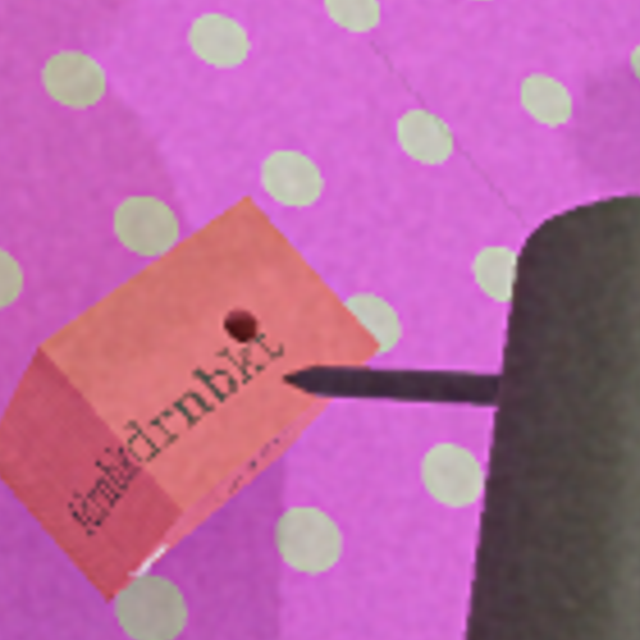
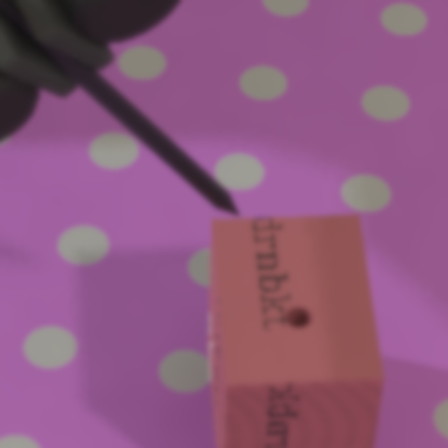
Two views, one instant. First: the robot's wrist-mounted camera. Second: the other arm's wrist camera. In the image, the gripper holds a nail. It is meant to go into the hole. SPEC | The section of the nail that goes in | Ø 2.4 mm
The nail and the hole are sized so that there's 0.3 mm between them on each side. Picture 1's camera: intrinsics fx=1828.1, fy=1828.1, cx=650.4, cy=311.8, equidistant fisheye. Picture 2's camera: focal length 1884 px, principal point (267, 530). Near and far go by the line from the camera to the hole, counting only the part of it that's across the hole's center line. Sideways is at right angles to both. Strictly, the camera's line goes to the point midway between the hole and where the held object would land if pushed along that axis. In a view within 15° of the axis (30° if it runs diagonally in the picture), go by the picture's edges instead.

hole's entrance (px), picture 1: (241, 325)
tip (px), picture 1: (281, 378)
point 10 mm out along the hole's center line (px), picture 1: (281, 272)
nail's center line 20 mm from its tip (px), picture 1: (485, 389)
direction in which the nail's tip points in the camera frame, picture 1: [-0.84, -0.01, 0.55]
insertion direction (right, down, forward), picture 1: [-0.49, 0.42, 0.76]
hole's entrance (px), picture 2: (298, 317)
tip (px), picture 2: (238, 214)
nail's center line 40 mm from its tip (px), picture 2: (15, 13)
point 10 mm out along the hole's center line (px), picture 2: (303, 258)
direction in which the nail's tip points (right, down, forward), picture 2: [0.51, 0.34, 0.79]
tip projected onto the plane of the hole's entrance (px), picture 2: (236, 276)
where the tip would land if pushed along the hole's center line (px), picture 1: (240, 428)
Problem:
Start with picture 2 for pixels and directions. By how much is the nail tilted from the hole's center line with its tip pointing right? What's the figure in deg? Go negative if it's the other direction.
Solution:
33
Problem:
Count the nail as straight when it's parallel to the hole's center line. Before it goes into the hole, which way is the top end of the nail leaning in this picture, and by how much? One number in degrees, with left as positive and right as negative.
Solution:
33°
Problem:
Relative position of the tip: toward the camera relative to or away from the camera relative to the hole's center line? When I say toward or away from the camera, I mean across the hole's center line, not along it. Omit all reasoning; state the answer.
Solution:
away
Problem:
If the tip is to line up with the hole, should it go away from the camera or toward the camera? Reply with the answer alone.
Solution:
toward
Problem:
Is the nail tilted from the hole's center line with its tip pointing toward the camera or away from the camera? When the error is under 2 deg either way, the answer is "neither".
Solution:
away
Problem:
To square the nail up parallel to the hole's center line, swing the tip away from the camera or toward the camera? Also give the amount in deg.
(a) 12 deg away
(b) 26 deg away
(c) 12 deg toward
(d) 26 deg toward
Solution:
c
